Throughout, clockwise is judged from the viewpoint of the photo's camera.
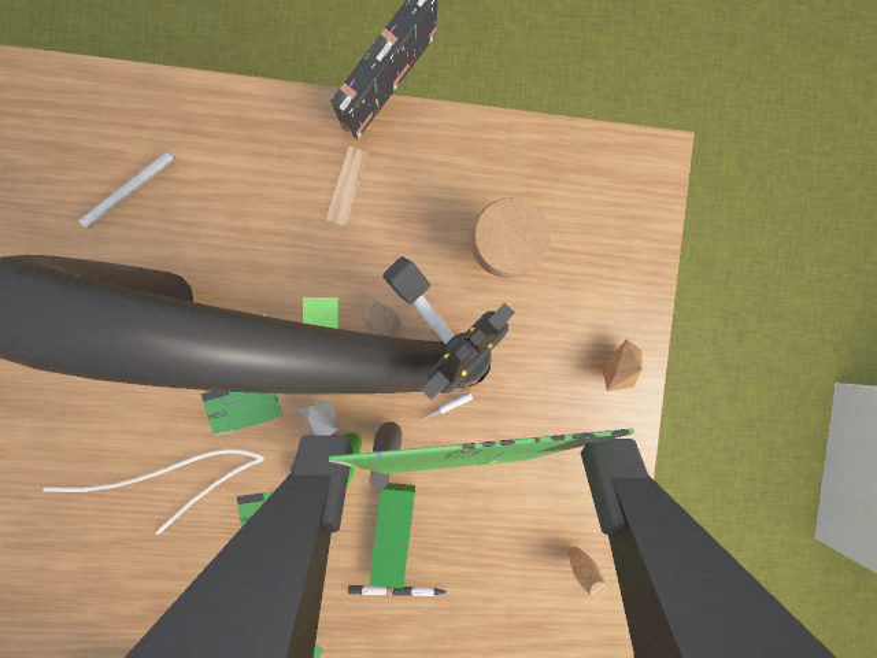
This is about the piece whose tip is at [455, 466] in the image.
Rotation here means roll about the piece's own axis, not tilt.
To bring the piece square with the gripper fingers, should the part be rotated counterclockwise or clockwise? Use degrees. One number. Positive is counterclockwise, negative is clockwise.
-6
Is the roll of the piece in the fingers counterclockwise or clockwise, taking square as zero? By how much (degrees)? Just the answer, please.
Counterclockwise, 6°
